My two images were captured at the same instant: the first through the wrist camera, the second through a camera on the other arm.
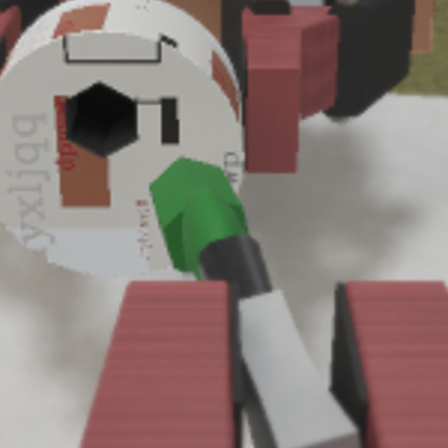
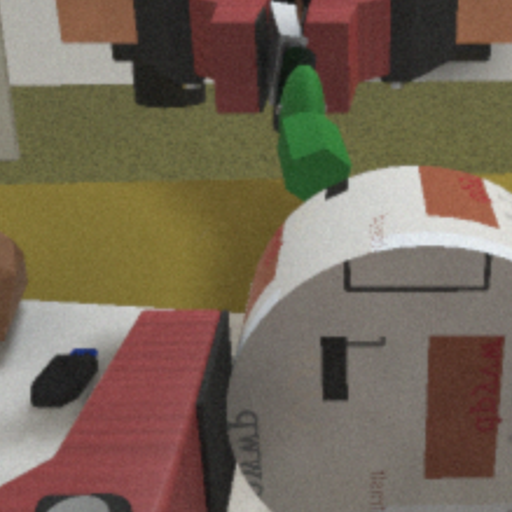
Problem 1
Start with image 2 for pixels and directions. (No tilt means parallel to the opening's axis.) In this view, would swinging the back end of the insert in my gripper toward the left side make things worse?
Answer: Yes
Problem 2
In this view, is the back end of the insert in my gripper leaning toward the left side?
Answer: Yes
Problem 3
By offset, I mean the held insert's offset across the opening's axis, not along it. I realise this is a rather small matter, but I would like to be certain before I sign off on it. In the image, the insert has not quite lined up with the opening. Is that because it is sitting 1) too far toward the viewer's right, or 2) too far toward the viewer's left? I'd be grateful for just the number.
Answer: 2
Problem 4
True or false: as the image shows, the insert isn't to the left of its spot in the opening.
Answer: False
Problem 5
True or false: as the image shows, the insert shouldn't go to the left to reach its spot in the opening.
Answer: True
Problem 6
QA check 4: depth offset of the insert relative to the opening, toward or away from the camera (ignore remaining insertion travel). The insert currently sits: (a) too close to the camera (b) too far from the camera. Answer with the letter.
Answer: a
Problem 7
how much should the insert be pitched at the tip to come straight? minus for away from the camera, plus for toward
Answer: +5.5°
